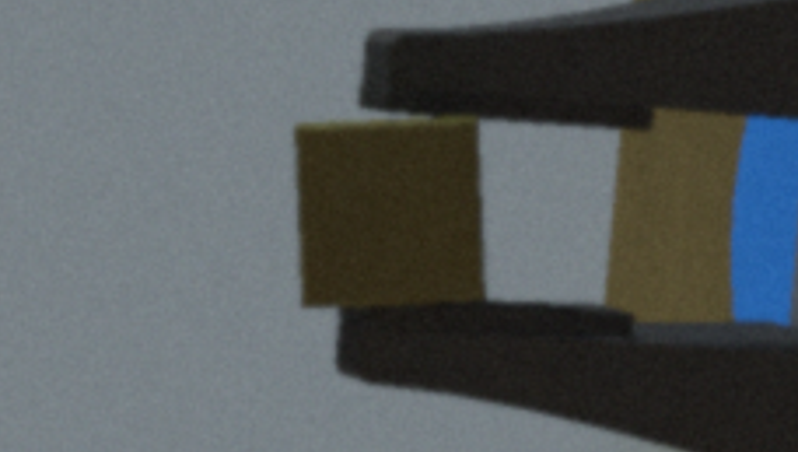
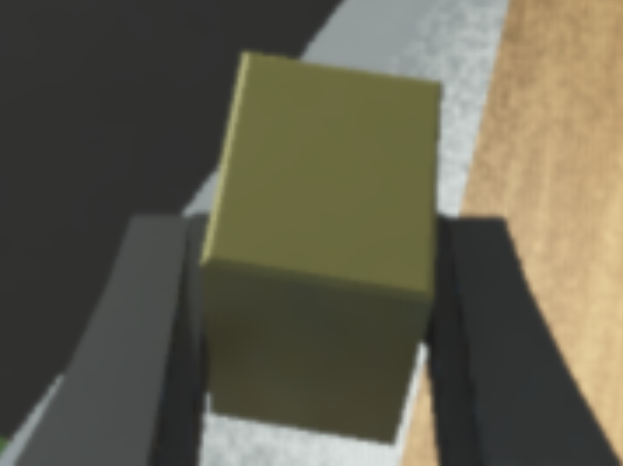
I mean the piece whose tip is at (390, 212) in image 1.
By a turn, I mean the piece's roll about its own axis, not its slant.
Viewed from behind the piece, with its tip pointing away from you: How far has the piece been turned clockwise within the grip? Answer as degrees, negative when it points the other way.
7.6
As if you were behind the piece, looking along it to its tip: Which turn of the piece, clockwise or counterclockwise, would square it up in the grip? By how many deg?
Counterclockwise, 7.6°
